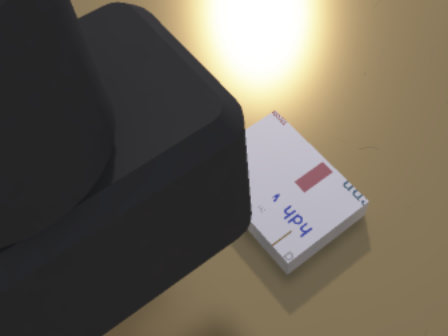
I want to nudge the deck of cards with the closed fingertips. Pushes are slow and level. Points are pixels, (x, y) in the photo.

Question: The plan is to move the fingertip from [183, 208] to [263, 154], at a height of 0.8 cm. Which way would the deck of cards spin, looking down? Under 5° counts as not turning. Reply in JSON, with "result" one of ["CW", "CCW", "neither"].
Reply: {"result": "CW"}
